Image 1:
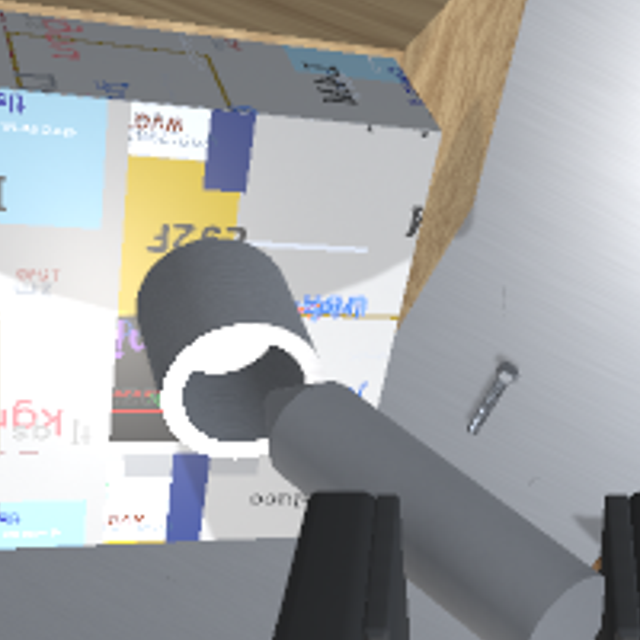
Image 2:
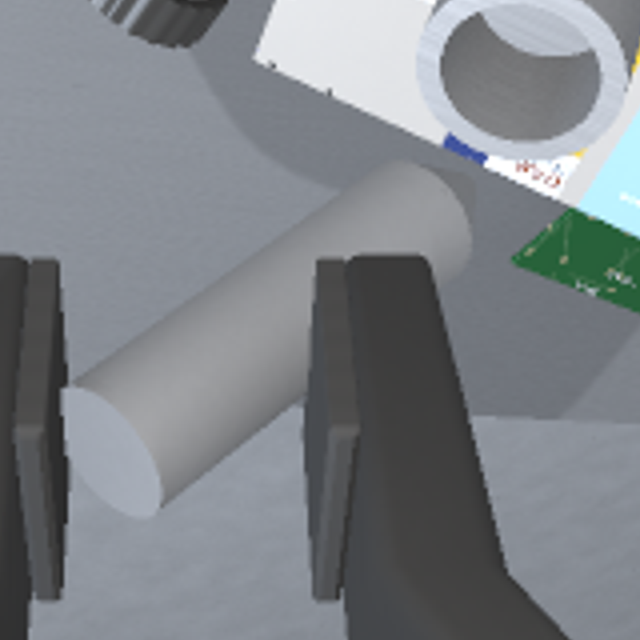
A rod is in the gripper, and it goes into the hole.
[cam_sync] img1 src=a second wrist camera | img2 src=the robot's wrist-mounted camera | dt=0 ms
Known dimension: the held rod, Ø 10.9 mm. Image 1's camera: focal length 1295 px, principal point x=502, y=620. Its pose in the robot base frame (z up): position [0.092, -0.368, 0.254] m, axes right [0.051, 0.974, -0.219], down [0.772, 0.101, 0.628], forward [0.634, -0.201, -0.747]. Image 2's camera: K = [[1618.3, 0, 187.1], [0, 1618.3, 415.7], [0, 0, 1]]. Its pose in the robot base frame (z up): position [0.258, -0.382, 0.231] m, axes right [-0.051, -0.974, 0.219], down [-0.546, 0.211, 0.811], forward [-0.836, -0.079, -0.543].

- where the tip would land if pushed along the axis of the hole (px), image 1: x=254, y=349
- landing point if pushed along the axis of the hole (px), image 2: x=488, y=124
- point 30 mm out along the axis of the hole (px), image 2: x=432, y=309
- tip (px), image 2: x=465, y=185
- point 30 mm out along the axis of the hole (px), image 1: x=313, y=587
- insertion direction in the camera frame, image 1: [-0.34, -0.71, 0.62]

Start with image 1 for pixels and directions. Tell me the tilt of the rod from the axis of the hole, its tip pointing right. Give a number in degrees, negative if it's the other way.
-24

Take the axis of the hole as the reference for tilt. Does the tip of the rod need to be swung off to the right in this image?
Yes.

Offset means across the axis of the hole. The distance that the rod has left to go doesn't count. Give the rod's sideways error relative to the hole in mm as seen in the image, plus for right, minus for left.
+3 mm

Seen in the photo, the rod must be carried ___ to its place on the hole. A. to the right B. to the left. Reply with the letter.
B
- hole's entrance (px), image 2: x=519, y=75
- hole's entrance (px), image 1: x=245, y=394

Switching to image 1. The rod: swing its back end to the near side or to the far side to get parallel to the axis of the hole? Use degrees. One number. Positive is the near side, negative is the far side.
4

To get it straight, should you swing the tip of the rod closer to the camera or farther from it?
farther

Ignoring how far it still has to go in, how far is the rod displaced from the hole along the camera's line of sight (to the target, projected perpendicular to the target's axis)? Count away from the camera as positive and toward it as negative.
-5 mm

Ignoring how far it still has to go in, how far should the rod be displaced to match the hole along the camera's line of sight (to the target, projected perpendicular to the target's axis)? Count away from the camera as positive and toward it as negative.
+5 mm
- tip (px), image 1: x=273, y=399
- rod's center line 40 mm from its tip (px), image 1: x=555, y=619

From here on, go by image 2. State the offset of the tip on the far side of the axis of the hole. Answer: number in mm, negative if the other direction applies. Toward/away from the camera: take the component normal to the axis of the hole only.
6
